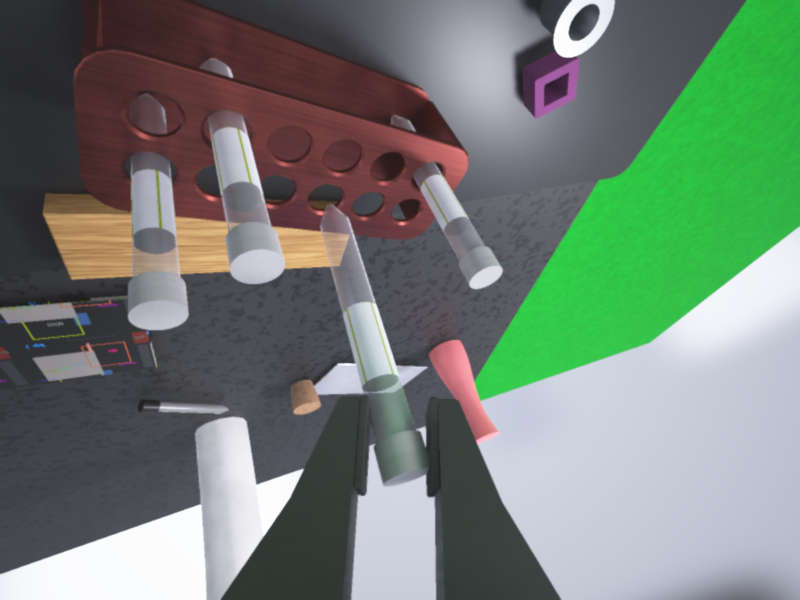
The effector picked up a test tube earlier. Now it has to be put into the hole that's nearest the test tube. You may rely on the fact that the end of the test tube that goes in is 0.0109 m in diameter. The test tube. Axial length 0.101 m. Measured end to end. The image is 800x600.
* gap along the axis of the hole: 10 mm
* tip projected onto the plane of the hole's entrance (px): (323, 189)
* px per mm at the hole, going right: 2.5
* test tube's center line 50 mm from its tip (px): (360, 311)
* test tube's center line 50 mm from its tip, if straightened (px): (368, 312)
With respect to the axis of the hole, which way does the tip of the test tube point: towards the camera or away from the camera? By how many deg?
away, 2°
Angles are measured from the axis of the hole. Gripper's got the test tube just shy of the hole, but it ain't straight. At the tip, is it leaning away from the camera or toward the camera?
Away
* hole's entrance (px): (326, 199)
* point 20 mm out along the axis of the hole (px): (339, 235)
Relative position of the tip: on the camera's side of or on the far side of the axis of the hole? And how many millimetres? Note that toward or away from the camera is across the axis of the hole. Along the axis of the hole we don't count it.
camera's side, 6 mm
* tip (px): (329, 206)
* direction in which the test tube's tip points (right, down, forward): [-0.29, -0.79, 0.53]
